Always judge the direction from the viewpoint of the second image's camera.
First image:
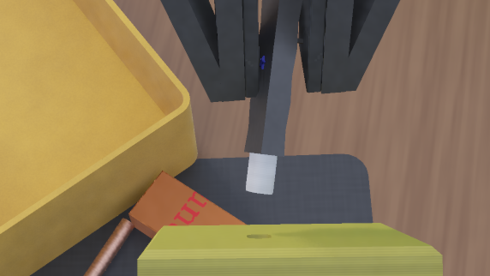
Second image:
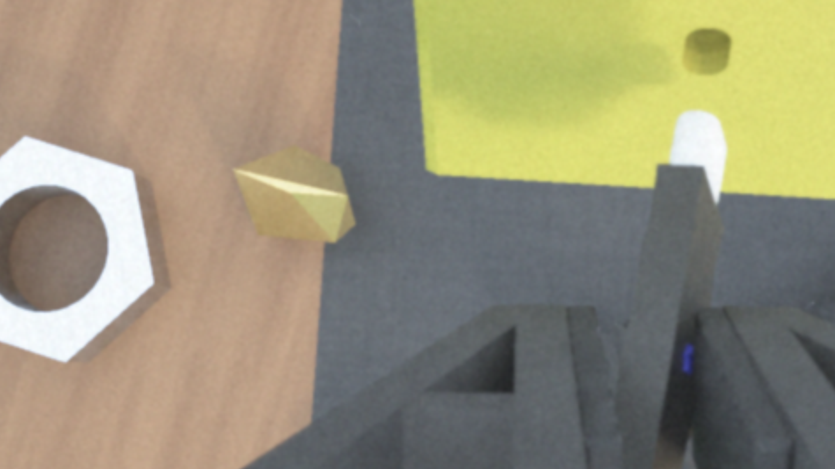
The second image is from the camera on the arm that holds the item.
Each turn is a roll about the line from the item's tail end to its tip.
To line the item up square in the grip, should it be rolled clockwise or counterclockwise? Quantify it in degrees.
15° clockwise
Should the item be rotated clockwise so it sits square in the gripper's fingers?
Yes
